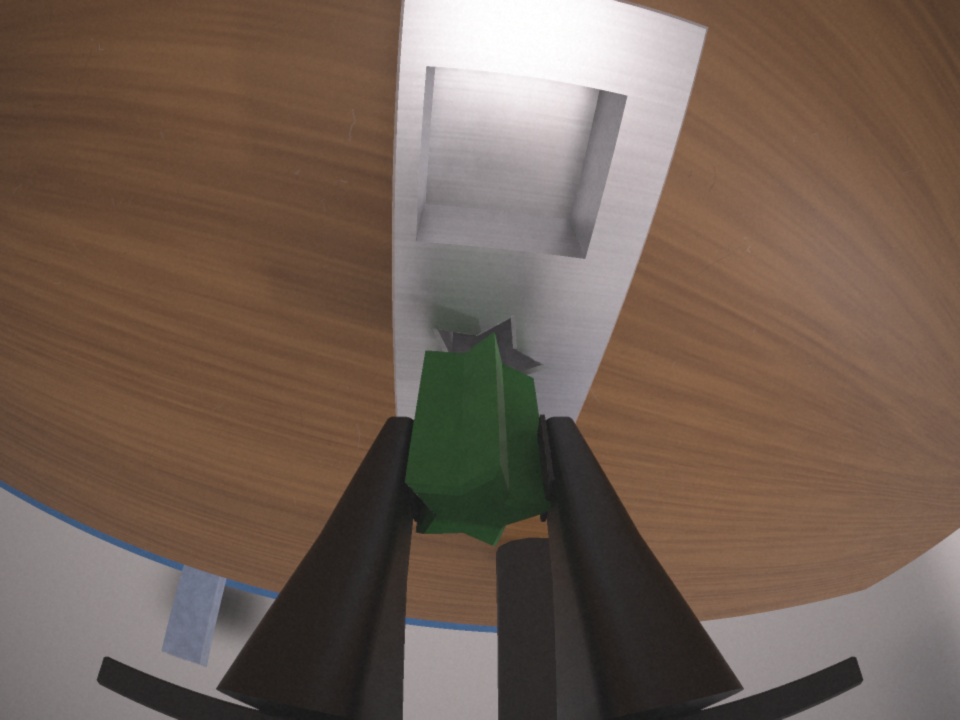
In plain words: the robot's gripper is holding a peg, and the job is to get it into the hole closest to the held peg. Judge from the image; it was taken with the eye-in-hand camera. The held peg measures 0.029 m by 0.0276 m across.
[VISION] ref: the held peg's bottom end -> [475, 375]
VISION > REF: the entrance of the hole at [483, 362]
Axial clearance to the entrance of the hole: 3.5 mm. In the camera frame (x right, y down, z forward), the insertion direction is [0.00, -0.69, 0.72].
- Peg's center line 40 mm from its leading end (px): [473, 502]
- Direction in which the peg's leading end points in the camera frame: [0.00, -0.60, 0.80]
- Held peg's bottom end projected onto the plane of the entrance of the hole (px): [475, 365]
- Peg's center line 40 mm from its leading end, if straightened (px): [474, 513]
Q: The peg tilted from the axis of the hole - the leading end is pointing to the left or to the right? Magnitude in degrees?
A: 0 degrees
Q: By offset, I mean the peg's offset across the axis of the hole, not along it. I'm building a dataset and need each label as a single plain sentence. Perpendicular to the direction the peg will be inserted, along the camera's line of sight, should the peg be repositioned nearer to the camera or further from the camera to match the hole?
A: It should be repositioned nearer to the camera.
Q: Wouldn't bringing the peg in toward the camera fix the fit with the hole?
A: Yes
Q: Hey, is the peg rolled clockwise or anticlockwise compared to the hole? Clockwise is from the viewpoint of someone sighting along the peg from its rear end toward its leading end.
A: Anticlockwise
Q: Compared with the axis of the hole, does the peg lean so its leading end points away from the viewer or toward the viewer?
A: Away
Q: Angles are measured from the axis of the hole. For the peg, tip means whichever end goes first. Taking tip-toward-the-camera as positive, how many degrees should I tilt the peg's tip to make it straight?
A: 6 degrees
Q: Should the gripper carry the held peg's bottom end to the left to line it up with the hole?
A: No
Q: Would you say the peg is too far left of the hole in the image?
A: Yes
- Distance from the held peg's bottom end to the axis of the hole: 2.6 mm
